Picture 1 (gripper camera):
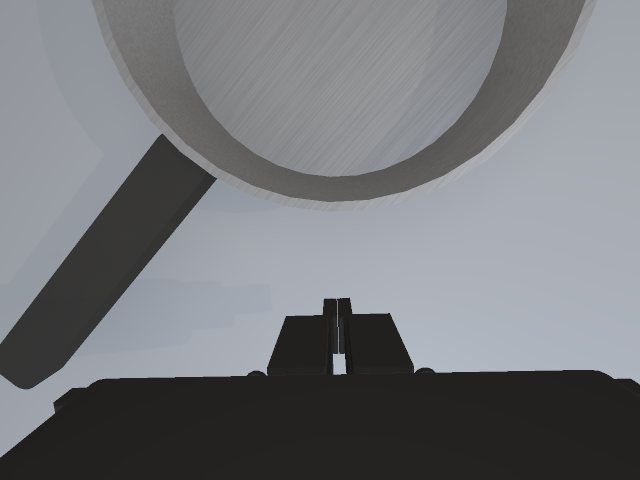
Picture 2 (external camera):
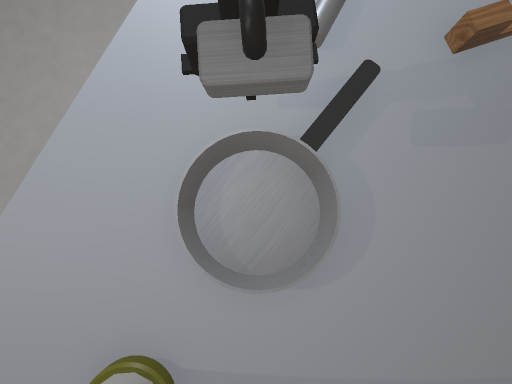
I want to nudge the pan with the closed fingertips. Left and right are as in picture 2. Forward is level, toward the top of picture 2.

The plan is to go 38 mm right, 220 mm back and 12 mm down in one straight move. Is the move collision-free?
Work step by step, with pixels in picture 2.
Path of the gripper's tip: (250, 94) to (287, 301)
Height above the table: 30 mm to 18 mm
After 36 mm, a finger hits the pan at (256, 127).
Answer: No
